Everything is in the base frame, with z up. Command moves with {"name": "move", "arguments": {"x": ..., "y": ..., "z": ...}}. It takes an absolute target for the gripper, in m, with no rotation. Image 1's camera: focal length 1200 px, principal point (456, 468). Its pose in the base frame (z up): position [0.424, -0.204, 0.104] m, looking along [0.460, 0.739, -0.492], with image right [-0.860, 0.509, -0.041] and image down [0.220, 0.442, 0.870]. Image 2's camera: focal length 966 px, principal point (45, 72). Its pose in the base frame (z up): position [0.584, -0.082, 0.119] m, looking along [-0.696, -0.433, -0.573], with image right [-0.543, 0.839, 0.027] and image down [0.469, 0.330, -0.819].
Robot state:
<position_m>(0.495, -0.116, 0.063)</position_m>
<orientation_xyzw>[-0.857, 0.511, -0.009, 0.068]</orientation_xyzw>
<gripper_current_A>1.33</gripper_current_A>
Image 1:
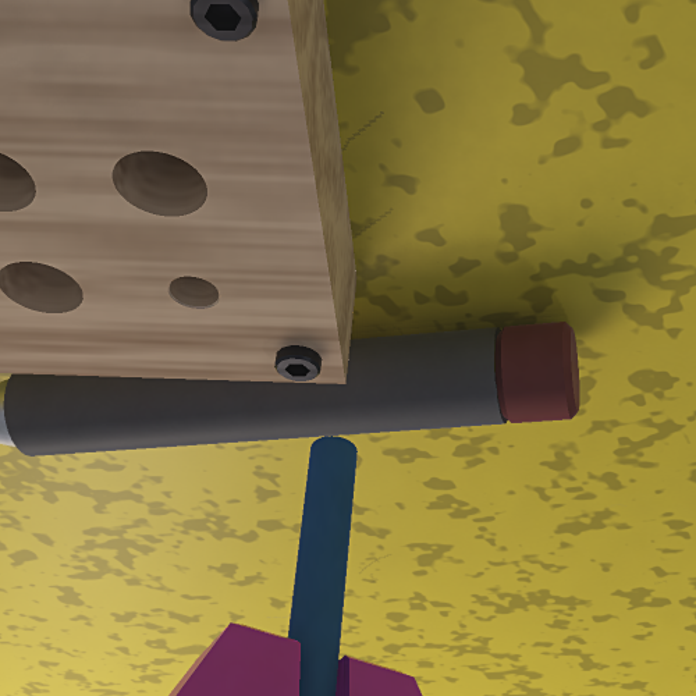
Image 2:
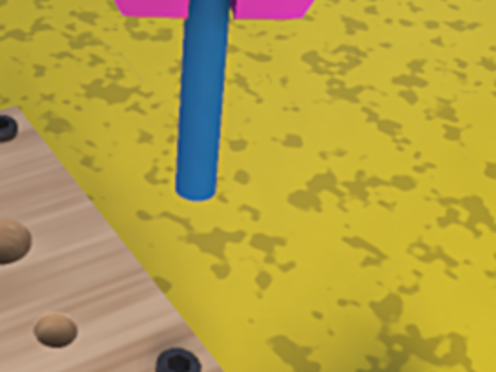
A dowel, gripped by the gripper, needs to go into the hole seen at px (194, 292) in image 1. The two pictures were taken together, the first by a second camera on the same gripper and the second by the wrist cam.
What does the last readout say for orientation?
[-0.857, 0.511, -0.009, 0.068]
